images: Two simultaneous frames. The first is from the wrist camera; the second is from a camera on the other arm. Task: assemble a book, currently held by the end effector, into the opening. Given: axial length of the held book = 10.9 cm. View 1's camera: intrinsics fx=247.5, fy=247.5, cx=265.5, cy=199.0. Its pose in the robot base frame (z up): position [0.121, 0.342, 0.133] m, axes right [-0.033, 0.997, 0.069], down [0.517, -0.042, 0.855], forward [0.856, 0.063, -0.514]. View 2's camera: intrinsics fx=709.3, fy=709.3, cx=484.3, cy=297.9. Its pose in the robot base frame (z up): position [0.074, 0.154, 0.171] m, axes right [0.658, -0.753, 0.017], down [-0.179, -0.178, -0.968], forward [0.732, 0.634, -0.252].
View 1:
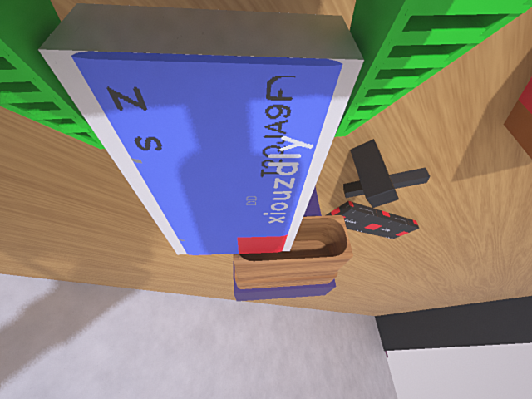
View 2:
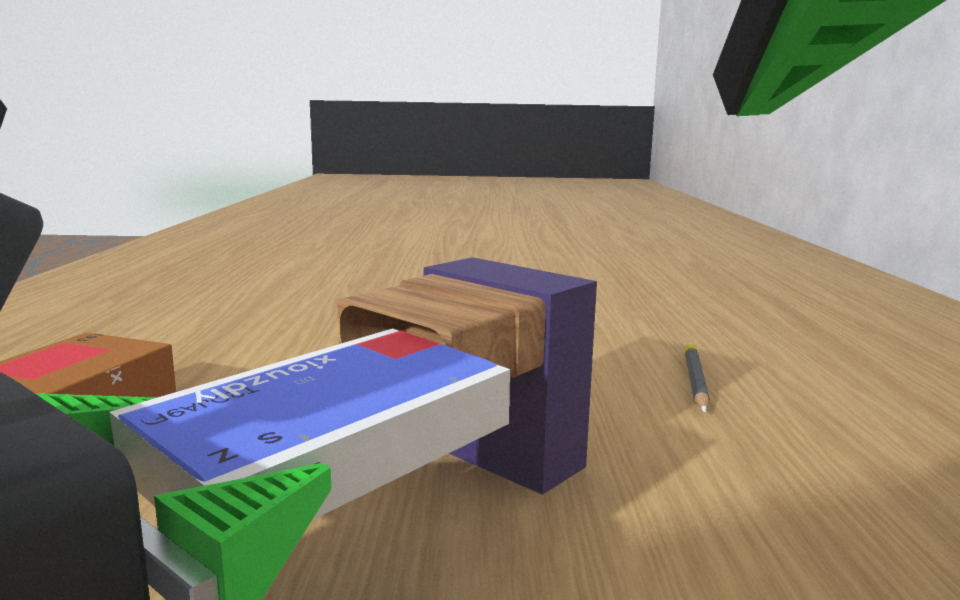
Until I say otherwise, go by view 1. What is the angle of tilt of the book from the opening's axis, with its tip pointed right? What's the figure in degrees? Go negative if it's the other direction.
-2
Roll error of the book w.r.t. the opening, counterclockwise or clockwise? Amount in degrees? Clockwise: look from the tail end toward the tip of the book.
1° clockwise
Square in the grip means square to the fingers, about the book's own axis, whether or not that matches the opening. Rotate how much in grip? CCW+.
+2°
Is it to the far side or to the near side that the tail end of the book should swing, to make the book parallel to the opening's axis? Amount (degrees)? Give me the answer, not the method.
2° to the near side
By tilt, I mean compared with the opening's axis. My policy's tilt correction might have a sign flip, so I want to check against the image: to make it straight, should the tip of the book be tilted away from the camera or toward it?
The tip should be tilted away from the camera.
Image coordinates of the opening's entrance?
[291, 238]
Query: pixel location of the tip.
[235, 235]
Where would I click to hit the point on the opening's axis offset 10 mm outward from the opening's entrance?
[293, 231]
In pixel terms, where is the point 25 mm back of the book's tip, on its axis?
[233, 215]
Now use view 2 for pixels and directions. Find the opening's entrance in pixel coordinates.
[390, 345]
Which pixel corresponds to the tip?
[445, 372]
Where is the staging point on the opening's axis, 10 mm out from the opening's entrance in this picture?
[371, 351]
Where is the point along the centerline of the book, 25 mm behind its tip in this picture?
[395, 391]
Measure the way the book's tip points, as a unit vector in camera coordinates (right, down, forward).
[0.68, -0.20, 0.71]
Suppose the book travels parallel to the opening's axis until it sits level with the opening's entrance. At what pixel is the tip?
[448, 371]
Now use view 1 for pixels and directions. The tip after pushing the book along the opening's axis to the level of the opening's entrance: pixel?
[235, 236]
